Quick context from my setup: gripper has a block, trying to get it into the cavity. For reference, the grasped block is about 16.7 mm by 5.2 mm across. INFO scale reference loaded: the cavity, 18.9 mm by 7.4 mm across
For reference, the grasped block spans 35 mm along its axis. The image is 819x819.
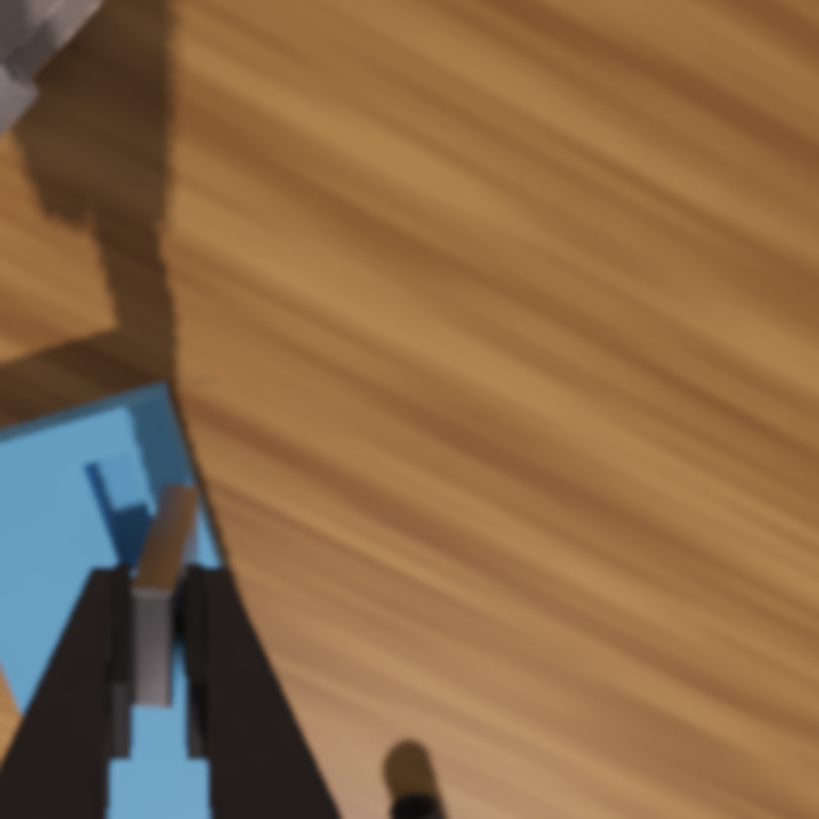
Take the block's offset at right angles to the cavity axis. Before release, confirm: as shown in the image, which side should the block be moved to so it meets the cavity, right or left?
Left

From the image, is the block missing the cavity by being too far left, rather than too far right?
No

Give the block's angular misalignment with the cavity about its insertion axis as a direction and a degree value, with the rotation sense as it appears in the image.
clockwise 18 deg

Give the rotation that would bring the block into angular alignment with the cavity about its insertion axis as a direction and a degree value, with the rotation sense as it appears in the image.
anticlockwise 18 deg

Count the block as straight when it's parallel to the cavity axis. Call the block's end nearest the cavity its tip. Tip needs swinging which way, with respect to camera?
Away from the camera.

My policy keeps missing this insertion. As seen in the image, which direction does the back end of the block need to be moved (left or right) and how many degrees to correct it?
Right, 4 degrees
